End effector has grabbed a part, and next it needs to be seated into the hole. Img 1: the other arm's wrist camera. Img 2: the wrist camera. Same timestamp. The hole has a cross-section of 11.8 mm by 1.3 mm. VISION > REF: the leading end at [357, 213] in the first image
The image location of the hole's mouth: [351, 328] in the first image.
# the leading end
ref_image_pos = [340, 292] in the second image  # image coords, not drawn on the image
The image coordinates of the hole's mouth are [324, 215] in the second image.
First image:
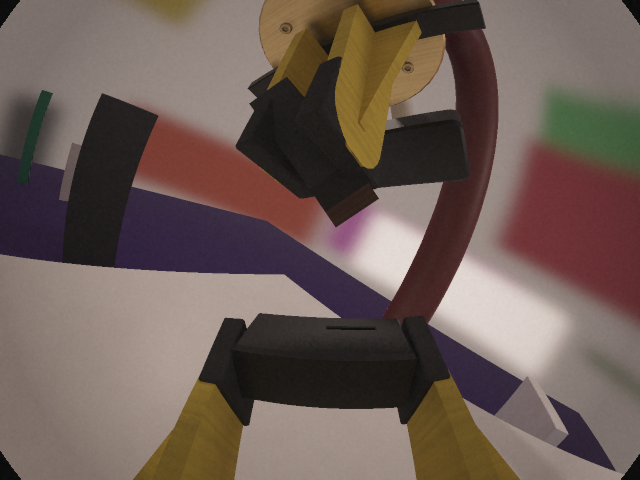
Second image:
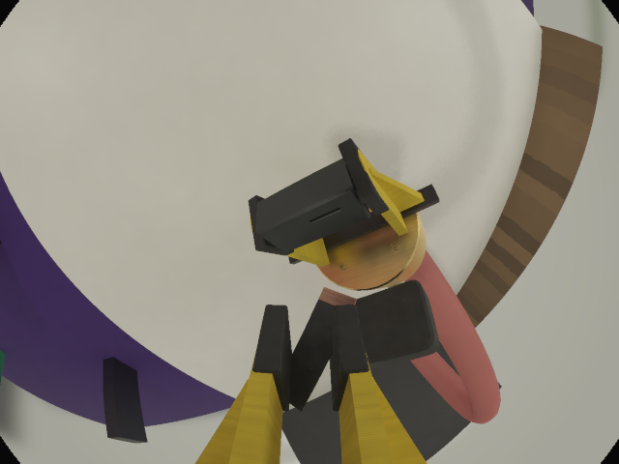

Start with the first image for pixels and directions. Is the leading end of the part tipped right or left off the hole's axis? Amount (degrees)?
right, 35°

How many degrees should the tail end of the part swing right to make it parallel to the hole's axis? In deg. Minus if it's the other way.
35

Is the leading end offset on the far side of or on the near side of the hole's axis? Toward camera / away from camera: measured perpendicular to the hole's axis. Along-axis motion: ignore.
near side

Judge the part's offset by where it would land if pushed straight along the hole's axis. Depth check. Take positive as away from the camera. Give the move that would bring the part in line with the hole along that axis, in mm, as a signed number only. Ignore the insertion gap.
+1.6

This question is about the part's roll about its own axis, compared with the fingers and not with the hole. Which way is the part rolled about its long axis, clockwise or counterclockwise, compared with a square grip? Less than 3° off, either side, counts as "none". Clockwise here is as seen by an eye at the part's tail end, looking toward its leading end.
counterclockwise
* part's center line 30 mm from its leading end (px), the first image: [281, 107]
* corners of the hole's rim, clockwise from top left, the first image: [327, 326], [374, 327], [375, 329], [327, 328]
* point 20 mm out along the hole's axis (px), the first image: [355, 247]
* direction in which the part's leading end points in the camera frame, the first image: [0.56, 0.83, 0.05]
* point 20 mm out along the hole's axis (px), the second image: [333, 267]
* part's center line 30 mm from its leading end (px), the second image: [295, 384]
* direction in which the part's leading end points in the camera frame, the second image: [0.42, -0.86, 0.29]
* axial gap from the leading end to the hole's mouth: 27.8 mm
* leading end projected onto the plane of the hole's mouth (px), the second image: [327, 217]
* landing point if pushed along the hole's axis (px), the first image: [352, 331]
